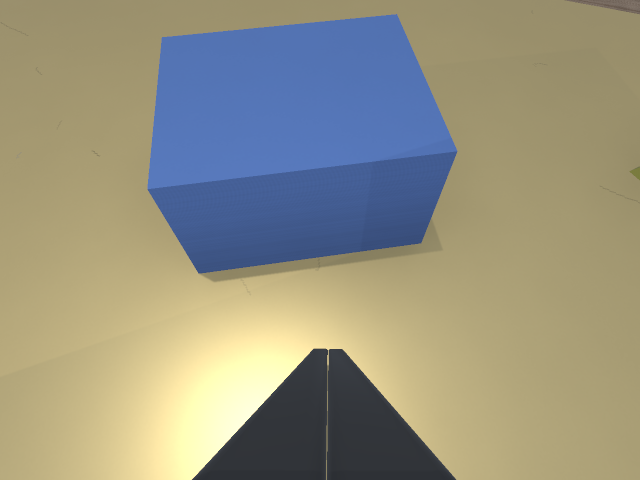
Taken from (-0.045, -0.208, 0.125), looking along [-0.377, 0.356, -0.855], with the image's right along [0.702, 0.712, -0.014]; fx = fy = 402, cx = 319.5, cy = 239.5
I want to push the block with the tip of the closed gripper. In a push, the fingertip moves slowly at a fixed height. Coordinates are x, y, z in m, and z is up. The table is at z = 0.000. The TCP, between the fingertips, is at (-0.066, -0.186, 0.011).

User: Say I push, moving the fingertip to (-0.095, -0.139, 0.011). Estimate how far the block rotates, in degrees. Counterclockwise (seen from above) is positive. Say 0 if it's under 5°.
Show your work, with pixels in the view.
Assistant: The push goes from (328, 359) to (366, 203).
In the view, it goes mostly up.
The center of mass is at (297, 144). Projected to the push's height, it's at (299, 169).
The push's line passes right of the center of mass.
Pushing up, right of the center of mass, turns it counterclockwise.
Answer: 14
